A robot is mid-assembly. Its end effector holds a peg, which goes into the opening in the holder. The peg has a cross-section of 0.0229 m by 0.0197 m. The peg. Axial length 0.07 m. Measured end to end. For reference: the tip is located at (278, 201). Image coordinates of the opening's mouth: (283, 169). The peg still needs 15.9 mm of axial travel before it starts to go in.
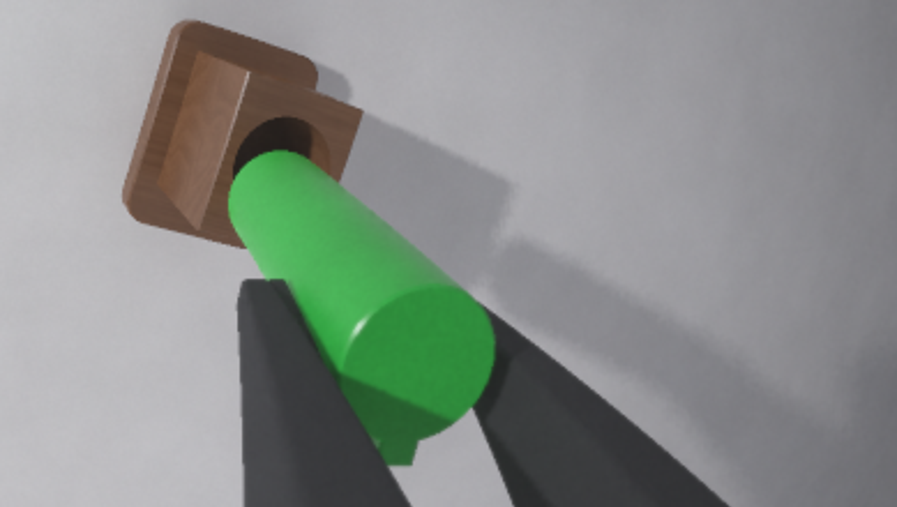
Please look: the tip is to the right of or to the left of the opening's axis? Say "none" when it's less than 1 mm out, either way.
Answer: Left
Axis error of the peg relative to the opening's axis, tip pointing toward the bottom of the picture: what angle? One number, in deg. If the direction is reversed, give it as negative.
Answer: 2
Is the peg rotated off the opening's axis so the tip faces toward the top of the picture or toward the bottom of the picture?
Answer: Down
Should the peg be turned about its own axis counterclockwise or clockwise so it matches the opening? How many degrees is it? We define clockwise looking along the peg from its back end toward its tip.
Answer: Clockwise, 13°
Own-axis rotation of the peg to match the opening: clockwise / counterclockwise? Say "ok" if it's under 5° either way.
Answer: Clockwise
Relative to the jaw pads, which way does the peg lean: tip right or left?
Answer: Right
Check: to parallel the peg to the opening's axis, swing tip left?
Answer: Yes
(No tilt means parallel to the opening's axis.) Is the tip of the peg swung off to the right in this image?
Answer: Yes.
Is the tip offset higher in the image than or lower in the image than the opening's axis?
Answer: Lower
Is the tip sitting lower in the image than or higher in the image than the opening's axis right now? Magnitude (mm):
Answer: Lower, 2 mm
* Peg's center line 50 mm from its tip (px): (365, 301)
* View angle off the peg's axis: 21°
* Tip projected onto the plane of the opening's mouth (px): (250, 179)
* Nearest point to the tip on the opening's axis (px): (313, 191)
